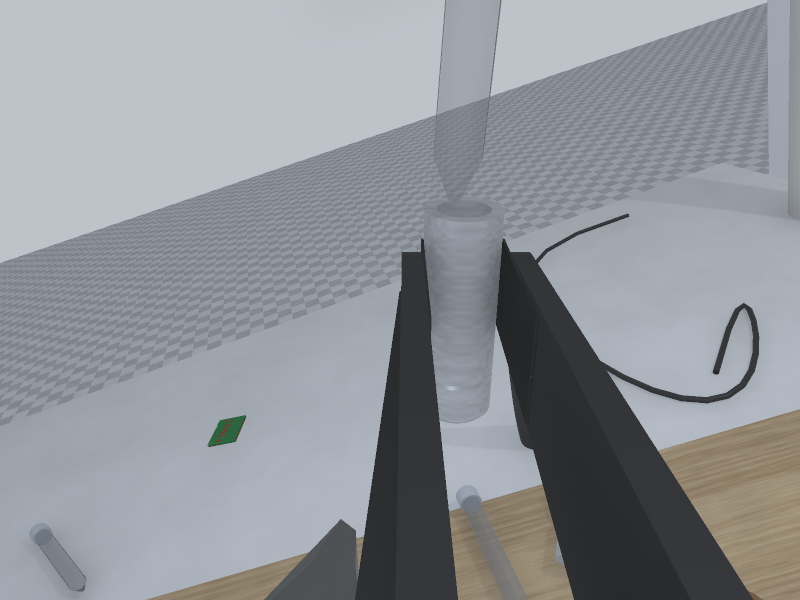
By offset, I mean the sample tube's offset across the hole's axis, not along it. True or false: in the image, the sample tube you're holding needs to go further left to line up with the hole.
False
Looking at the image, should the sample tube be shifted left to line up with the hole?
No
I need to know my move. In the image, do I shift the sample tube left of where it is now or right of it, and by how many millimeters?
Right of it, 2.4 mm
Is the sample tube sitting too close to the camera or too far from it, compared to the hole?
Too close
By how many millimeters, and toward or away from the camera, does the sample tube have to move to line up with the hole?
2.7 mm away from the camera.
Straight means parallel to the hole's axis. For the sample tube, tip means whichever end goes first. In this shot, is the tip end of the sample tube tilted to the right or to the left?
It's tilted to the left.
